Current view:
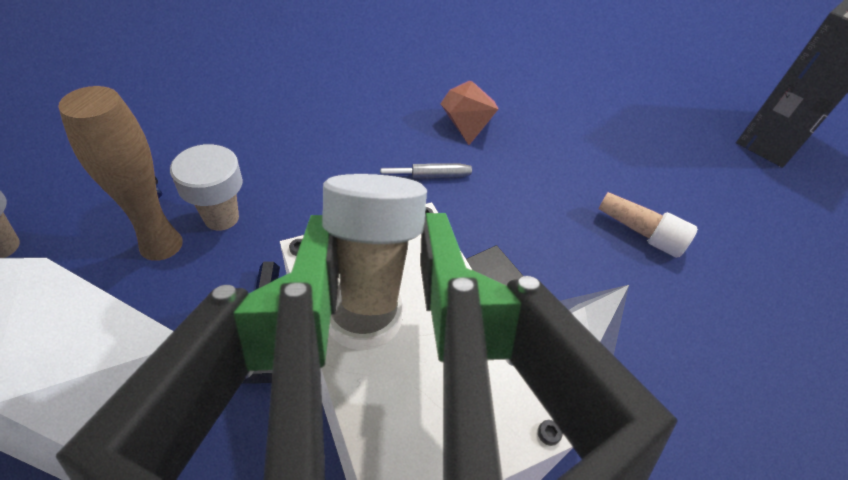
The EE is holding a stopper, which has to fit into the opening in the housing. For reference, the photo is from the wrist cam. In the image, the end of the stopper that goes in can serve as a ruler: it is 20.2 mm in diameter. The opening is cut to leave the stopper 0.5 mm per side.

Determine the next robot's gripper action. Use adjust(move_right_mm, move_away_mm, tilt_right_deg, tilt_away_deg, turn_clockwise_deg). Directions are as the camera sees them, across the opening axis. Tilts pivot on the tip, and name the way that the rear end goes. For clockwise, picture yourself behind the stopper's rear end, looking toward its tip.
adjust(-1.7, 3.8, -2, -33, 0)
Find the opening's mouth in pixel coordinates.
[363, 303]
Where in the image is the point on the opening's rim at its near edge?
[363, 333]
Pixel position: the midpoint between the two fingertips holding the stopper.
[379, 240]
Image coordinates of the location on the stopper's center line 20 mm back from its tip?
[372, 238]
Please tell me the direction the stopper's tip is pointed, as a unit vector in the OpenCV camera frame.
[-0.08, 0.95, 0.30]
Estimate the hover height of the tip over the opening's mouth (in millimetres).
6.2 mm
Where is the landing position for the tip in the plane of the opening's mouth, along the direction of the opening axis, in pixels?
[369, 314]
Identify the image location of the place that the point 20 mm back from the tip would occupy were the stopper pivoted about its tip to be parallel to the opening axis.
[369, 262]
